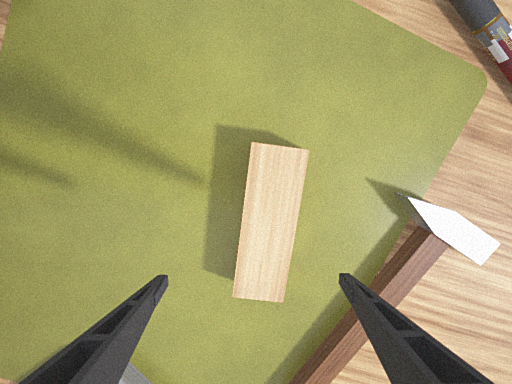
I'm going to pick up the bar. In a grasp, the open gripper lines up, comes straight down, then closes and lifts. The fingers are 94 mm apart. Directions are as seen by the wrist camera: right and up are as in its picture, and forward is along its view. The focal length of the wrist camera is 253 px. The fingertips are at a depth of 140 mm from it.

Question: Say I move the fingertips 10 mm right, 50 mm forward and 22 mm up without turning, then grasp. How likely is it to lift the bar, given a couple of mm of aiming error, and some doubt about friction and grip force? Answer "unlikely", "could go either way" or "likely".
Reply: could go either way

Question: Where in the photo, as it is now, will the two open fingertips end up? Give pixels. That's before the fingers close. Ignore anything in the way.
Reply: (205, 227) and (330, 226)

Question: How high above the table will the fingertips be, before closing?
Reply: 20 mm

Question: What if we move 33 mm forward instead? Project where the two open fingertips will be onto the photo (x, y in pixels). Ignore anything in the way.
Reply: (185, 262) and (322, 261)

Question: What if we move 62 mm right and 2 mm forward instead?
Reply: (280, 278) and (447, 277)

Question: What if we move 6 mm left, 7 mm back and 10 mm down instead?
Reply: (151, 303) and (331, 301)

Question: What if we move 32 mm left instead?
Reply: (110, 279) and (281, 278)
